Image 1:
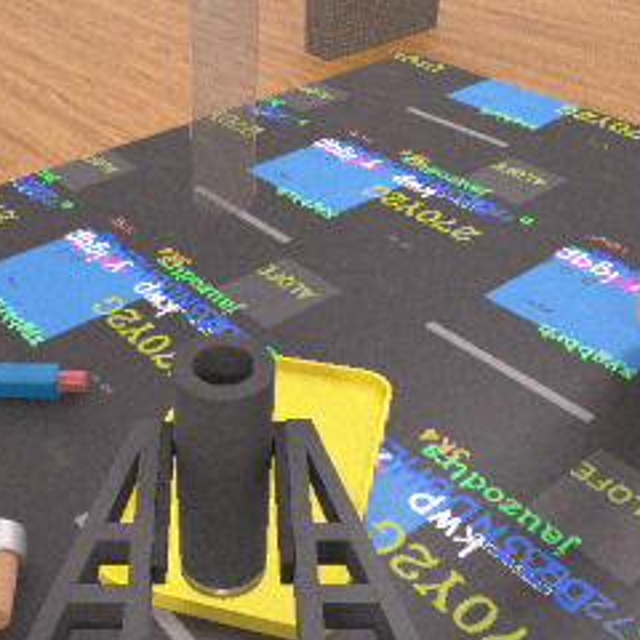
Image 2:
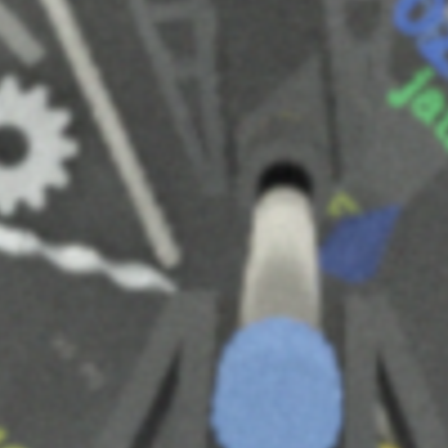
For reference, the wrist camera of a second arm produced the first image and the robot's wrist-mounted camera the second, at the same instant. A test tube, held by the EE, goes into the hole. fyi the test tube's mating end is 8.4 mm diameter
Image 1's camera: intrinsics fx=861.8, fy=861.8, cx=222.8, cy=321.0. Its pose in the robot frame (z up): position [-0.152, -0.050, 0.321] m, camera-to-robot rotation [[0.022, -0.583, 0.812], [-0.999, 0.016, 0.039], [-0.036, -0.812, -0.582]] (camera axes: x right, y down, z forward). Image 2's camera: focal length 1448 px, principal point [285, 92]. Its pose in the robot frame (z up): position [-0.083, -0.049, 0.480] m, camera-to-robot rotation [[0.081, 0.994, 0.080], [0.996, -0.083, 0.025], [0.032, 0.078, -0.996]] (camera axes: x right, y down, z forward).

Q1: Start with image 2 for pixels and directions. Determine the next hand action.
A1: It's lined up and straight, so slide it straight in.
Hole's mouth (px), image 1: [223, 364]
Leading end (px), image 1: [223, 201]
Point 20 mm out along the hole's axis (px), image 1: [223, 255]
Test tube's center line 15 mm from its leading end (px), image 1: [223, 96]
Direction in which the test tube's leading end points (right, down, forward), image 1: [0.00, 0.81, 0.59]
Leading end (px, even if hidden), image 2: [283, 216]
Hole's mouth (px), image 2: [284, 189]
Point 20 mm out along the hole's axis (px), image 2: [284, 207]
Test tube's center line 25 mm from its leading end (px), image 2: [282, 247]
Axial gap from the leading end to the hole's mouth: 28.7 mm
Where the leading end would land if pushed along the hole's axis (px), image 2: [284, 189]
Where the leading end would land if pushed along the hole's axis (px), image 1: [223, 364]
